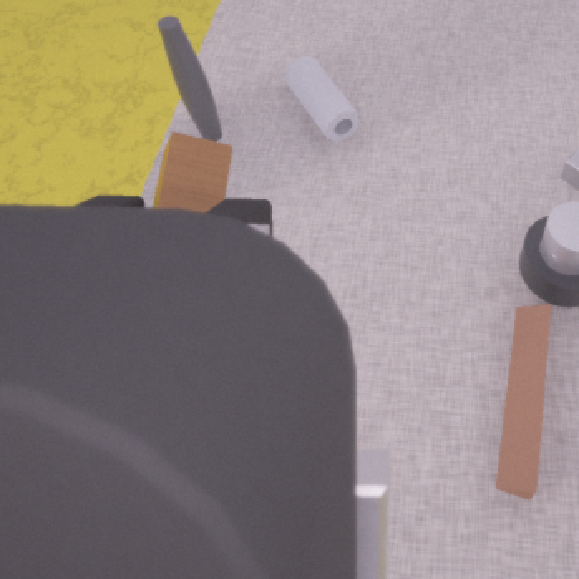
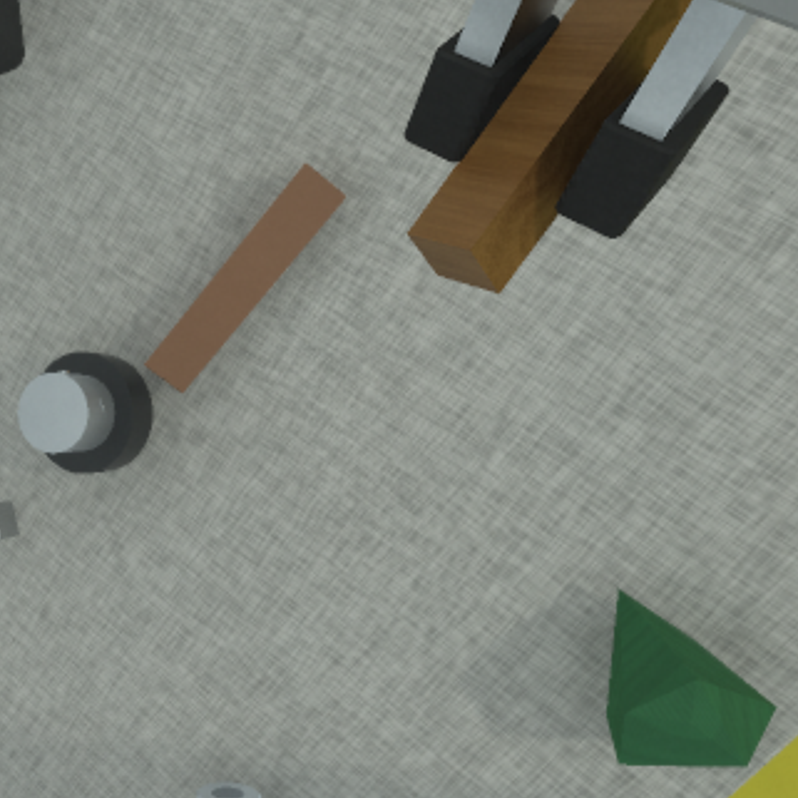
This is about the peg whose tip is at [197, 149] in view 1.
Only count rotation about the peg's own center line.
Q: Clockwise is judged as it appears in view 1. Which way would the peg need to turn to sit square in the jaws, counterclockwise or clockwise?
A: counterclockwise
